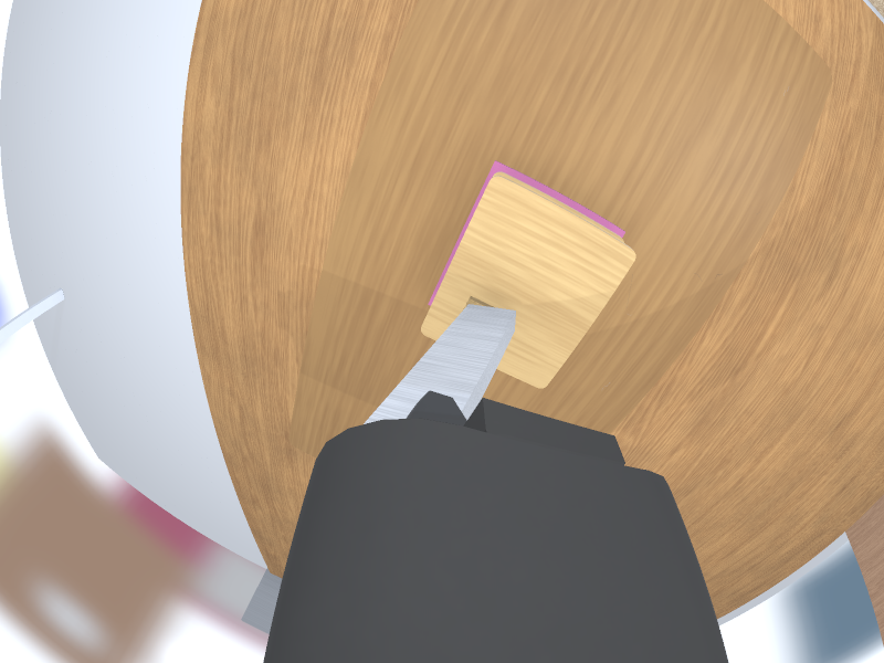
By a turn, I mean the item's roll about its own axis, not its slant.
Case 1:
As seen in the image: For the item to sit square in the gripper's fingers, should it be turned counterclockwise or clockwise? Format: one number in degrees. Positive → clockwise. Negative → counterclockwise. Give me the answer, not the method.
24

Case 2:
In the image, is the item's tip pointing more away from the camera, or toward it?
away

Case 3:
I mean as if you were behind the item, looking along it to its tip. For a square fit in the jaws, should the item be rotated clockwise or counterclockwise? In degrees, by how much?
clockwise, 24 degrees
